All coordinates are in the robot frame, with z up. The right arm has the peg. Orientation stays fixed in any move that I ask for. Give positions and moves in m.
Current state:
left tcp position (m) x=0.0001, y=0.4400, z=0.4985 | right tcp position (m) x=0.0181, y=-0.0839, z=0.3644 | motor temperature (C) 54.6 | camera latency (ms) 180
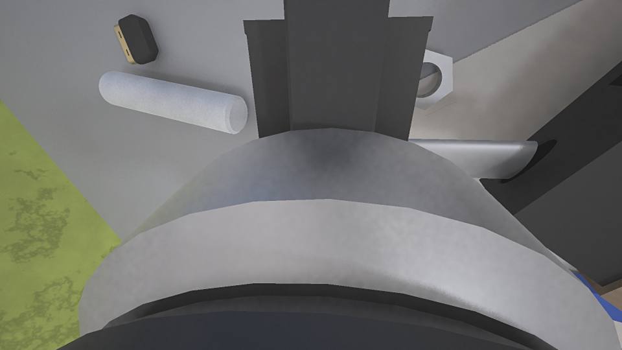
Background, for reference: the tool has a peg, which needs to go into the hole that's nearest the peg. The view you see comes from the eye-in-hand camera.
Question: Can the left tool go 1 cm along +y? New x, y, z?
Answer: x=0.0001, y=0.4500, z=0.4985

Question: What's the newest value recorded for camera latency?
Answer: 180 ms
